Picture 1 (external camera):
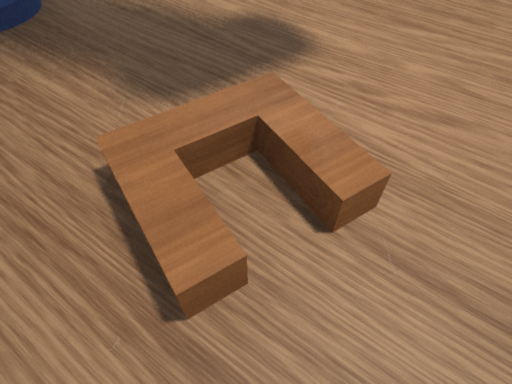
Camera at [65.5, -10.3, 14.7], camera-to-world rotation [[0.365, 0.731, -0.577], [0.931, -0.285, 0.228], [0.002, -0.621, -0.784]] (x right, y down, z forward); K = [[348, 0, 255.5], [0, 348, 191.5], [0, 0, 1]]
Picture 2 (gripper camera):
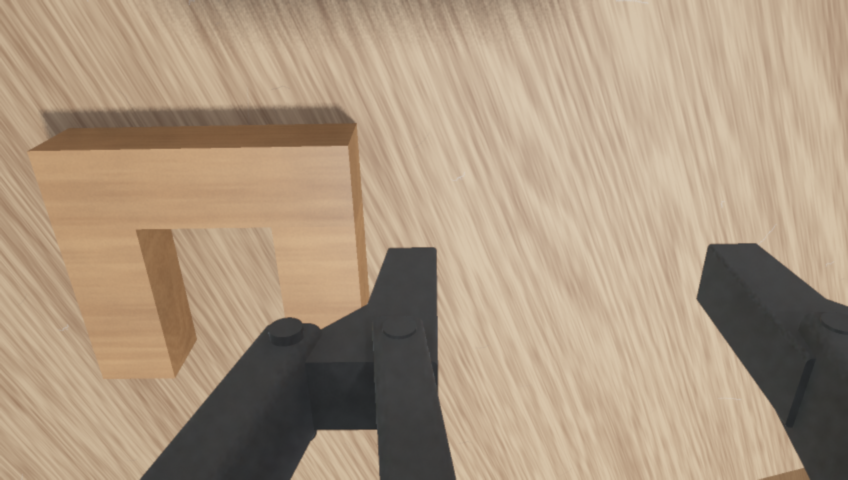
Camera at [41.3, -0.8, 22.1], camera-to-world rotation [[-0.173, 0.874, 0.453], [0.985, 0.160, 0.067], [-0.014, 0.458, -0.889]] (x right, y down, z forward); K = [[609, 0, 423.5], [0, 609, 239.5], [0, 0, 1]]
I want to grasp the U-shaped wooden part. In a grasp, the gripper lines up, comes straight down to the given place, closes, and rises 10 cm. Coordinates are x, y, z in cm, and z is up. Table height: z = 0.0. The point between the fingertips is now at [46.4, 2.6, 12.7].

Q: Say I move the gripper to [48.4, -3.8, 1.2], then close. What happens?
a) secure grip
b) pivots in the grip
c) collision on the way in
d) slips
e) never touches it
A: c

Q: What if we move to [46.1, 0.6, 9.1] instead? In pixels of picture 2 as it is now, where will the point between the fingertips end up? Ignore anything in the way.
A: [453, 173]

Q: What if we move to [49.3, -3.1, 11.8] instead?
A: [256, 332]

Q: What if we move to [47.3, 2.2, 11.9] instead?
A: [527, 293]
